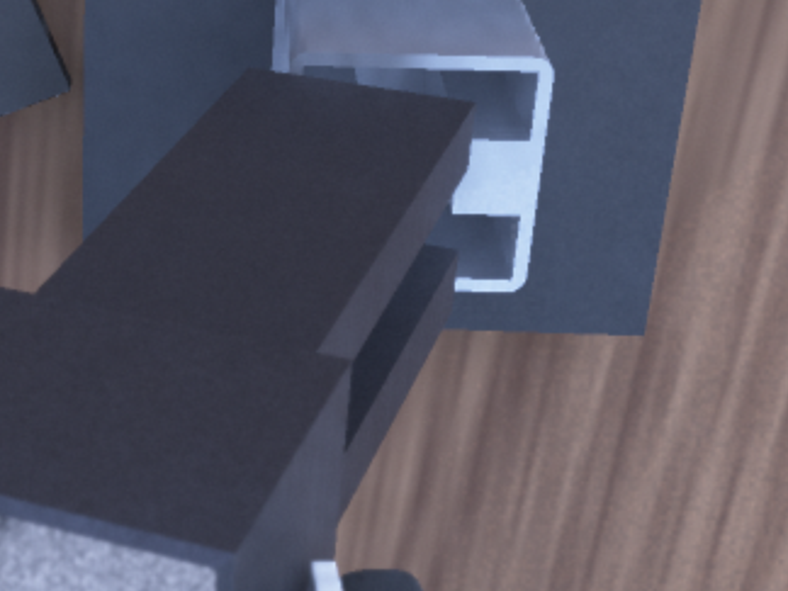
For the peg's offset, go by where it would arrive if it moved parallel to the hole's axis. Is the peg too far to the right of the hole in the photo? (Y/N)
N
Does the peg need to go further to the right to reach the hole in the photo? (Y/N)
Y
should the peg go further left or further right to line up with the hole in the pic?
further right
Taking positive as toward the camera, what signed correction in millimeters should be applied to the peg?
-2.5 mm
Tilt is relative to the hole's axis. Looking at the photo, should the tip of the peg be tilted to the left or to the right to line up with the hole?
To the left.
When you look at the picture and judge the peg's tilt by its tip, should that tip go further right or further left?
The tip should go further left.
